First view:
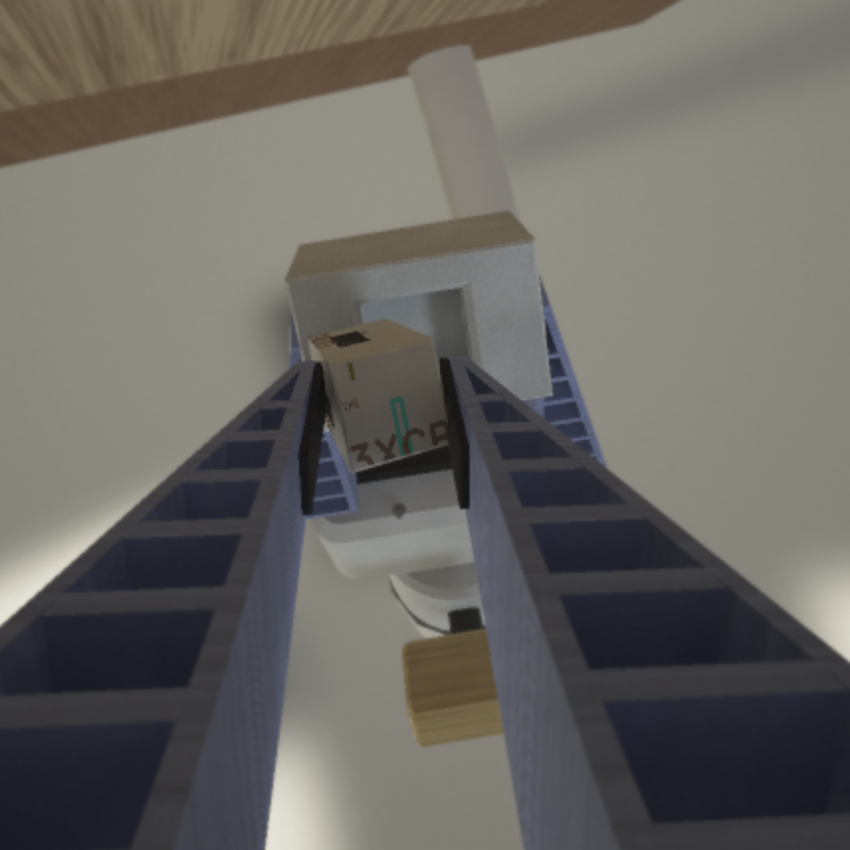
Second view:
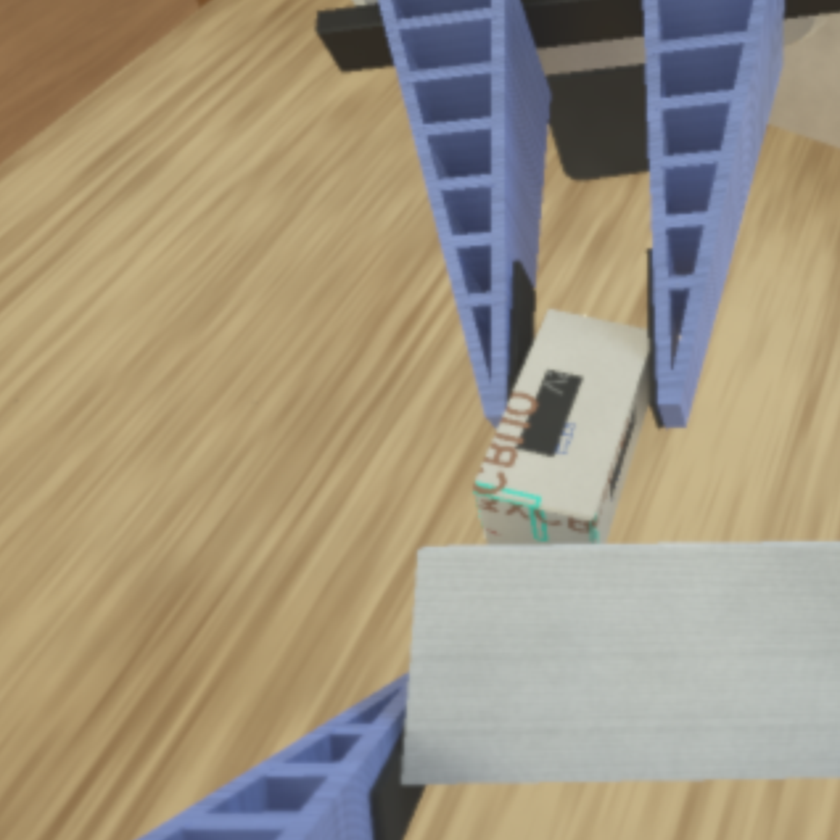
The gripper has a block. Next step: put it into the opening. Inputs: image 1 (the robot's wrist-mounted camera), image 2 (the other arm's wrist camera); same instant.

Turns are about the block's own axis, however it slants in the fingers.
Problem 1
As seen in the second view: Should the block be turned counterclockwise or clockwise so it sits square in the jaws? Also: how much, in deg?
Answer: Counterclockwise, 10°
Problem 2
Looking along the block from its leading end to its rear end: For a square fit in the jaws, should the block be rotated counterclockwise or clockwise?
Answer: Counterclockwise
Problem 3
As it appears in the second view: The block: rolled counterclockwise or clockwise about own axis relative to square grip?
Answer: Clockwise
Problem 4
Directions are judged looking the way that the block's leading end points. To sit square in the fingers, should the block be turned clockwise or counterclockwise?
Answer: Clockwise
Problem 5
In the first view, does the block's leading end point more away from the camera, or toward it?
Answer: Away
